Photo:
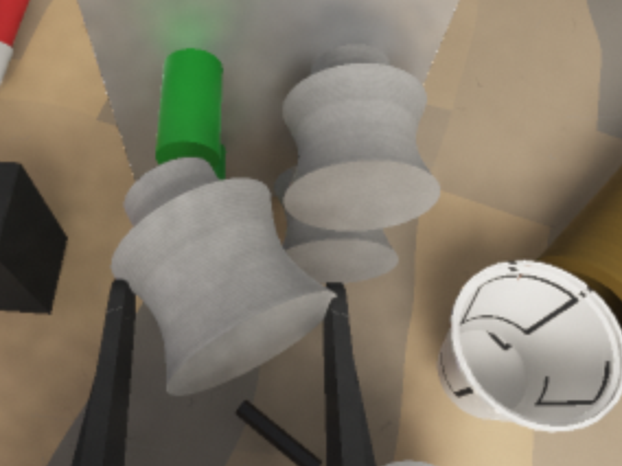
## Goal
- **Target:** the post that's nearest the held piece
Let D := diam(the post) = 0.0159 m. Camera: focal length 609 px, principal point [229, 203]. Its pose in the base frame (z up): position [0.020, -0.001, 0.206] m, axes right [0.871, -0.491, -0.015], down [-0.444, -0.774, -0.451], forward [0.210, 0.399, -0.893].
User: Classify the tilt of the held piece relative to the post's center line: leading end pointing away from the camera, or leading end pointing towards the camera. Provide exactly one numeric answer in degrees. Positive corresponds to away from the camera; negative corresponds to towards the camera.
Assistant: 6
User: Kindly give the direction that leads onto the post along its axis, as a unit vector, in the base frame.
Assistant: [0.51, 0.86, 0.00]
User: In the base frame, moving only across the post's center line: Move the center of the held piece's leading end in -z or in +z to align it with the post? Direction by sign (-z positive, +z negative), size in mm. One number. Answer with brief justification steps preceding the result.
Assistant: Move right ≈ 3.9 mm, along [0.85, -0.51, -0.13]
Move away from the camera ≈ 13.2 mm, along [-0.11, 0.06, -0.99]
z: 3.9 × -0.13 + 13.2 × -0.99 = -13.6 mm
Final answer: 13.6
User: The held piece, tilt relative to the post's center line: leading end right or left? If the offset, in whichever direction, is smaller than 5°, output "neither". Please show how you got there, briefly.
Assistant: Leading end at [168, 188]
30 mm back along its center line: [232, 306]
If it were straight, that would be at [157, 324]
The difference has a component of 73.6 px right
At about 5.15 px/mm, that's 73.6 / 5.15 = 14.3 mm
Its rear end leans asin(14.3 / 30) = 28° that way, so its leading end points left
Final answer: Left
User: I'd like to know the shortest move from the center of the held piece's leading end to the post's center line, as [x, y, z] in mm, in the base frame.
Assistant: [1.9, -1.1, -13.6]
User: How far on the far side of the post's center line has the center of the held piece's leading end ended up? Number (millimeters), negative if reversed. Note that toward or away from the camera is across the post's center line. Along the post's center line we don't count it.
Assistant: -13.2
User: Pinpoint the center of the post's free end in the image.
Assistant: [187, 158]
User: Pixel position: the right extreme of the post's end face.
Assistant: [219, 161]
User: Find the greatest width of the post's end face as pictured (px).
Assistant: 64 px
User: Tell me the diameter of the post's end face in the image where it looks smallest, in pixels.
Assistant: 33 px
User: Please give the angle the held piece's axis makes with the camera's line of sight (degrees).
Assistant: 60°
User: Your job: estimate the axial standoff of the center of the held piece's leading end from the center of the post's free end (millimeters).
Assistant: 15.7 mm
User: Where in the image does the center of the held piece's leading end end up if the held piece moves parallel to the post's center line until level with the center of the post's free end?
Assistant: [173, 127]
